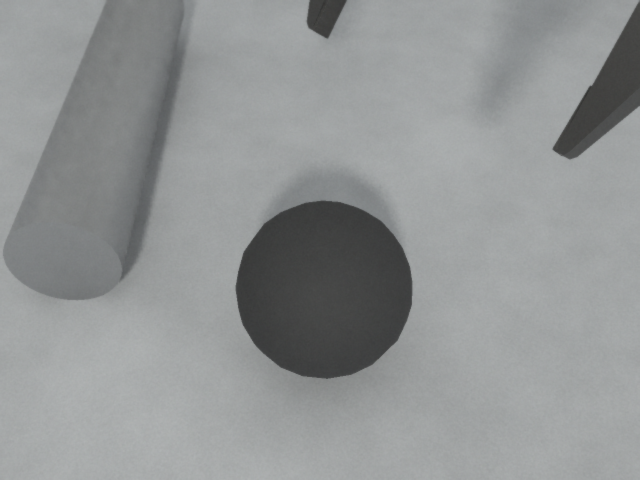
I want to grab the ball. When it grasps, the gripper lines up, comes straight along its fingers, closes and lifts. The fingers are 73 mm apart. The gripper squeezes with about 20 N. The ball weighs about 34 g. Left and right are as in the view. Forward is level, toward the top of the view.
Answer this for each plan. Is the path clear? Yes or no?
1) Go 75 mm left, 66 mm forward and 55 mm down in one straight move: No
